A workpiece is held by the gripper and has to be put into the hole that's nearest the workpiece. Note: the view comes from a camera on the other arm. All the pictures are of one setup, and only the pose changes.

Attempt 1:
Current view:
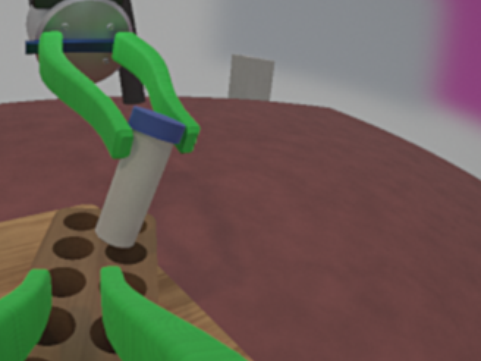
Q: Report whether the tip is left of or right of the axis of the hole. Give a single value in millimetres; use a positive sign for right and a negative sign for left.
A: -6.7
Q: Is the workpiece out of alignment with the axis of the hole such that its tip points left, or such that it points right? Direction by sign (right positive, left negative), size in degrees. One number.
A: -16

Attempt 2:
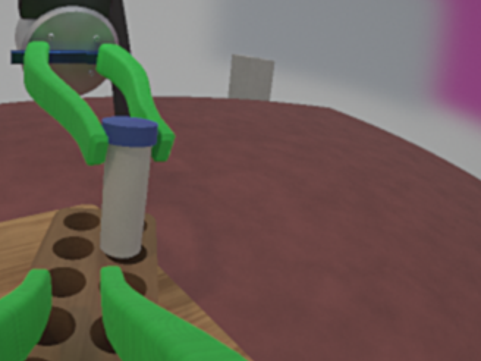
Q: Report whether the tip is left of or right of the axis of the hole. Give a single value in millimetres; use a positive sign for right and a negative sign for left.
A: -3.4
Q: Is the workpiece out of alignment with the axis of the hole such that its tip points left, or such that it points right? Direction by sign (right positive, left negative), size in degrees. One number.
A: -1
